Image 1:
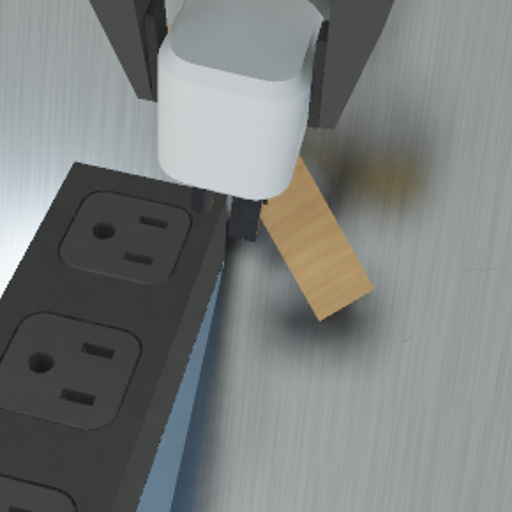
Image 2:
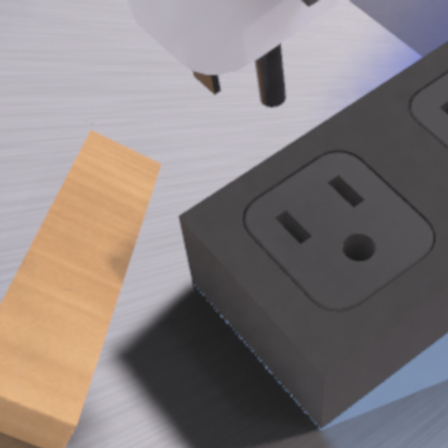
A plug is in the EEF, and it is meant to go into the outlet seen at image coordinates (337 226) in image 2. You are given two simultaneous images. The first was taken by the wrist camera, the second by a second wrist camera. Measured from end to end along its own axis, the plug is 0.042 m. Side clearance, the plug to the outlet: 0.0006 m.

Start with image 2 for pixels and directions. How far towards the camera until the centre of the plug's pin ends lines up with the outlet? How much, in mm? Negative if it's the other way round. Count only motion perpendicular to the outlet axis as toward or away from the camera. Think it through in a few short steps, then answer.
Image 2: leading end at (252, 81), outlet at (337, 226)
Image 1: leading end at (226, 213), outlet at (126, 235)
Let g be the gap along the axis, d the offset away from image 2's camera, and s the offset to the right in image 2
s ≈ -15.5 mm
In image 2 it looks 24.8 mm out along the axis: 0.57 g + 0.82 d + 0.07 s = 24.8
In image 1 it looks 2.5 mm out along the axis: 0.7 g - 0.64 d - 0.32 s = 2.5
Solving: g = 15.5 mm, d = 20.8 mm
Answer: 20.8
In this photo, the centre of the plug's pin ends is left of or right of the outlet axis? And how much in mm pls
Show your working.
Leading end at (252, 81), outlet at (337, 226)
Gap along the axis ≈ 15.5 mm
Pushed straight in, it lands at (256, 138)
Its miss has a component of 81.7 px left
Scale that way ≈ 5.28 px/mm
Offset = 81.7 / 5.28 = 15.5 mm
Answer: left, 15.5 mm
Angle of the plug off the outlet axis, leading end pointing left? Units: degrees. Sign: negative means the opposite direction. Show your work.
Leading end at (252, 81)
10 mm back along its center line: (246, 39)
If it were straight, that would be at (249, 39)
The difference has a component of 3.6 px left
At about 5.88 px/mm, that's 3.6 / 5.88 = 0.6 mm
Its back end leans asin(0.6 / 10) = 3° that way, so its leading end points right
Answer: -3
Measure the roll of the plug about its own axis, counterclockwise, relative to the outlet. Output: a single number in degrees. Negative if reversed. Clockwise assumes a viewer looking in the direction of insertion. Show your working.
Across its leading end, its midline runs from (221, 102) to (282, 60)
Matched to the outlet, that would run from (221, 102) to (283, 61)
So it's rolled about 1° counterclockwise
Answer: 1
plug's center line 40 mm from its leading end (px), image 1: (245, 41)
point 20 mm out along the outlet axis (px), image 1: (117, 171)
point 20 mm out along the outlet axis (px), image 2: (343, 156)
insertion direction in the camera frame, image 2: [0.05, 0.46, 0.88]
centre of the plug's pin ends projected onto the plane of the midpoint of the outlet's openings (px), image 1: (224, 260)
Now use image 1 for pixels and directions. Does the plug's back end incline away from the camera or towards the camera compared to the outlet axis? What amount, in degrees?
away, 2°
